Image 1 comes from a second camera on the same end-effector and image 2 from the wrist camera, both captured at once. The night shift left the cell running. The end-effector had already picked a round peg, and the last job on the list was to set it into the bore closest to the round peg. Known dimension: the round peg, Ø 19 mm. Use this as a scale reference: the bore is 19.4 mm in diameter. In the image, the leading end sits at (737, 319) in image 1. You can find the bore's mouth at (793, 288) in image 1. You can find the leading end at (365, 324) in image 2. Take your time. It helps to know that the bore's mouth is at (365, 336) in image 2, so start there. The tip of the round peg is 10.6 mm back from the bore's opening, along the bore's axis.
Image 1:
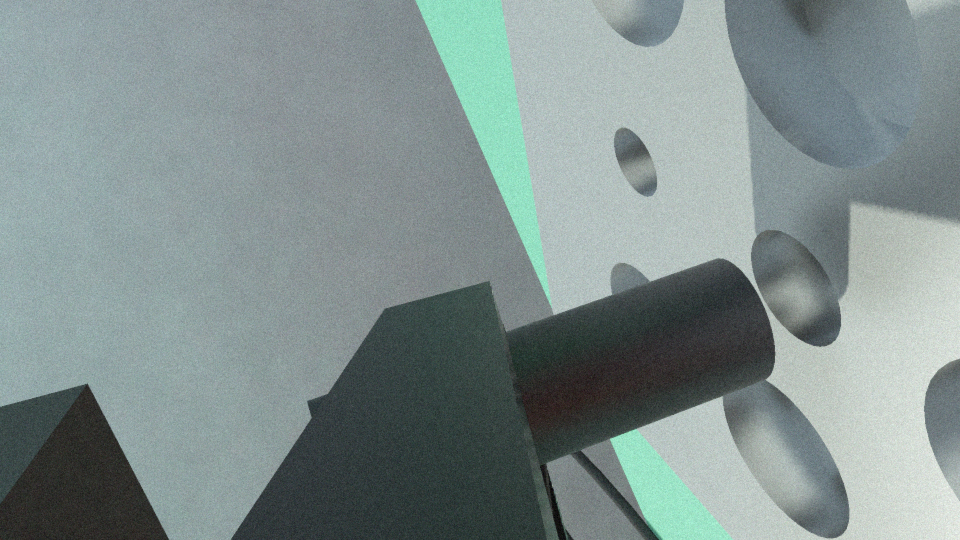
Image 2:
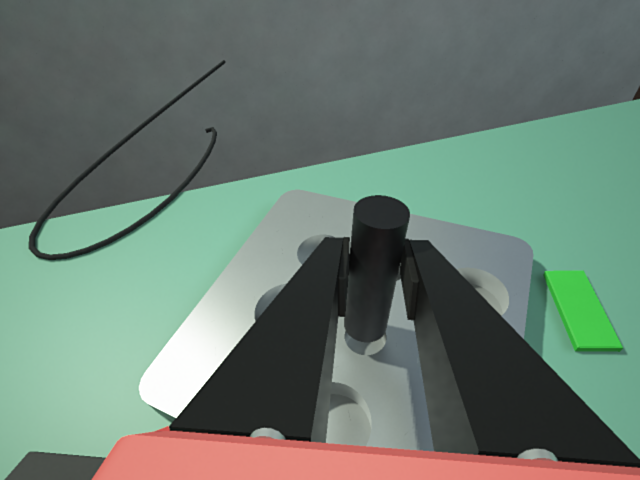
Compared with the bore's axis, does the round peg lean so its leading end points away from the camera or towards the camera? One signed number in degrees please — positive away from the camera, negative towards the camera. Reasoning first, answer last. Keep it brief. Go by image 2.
If it were straight, the round peg would be seen about 32° from end-on
It's seen about 37° from end-on
Its rear end leans 37 - 32 = 5° away from the camera, so its leading end points towards the camera
Final answer: -5
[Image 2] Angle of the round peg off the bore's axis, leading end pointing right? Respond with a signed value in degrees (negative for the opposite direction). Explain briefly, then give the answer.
Leading end at (365, 324)
50 mm back along its center line: (377, 238)
If it were straight, that would be at (364, 248)
The difference has a component of 13.8 px right
At about 2.84 px/mm, that's 13.8 / 2.84 = 4.9 mm
Its rear end leans asin(4.9 / 50) = 6° that way, so its leading end points left
Final answer: -6
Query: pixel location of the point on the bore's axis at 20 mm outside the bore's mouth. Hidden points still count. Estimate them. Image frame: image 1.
(684, 347)
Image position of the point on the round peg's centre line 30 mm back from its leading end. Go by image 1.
(550, 387)
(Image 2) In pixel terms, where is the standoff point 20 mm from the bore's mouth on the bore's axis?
(365, 312)
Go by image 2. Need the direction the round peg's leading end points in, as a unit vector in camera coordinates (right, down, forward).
[-0.02, 0.74, 0.67]
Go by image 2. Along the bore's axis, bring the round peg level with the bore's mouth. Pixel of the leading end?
(365, 336)
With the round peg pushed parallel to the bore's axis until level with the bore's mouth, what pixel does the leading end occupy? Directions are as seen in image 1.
(794, 288)
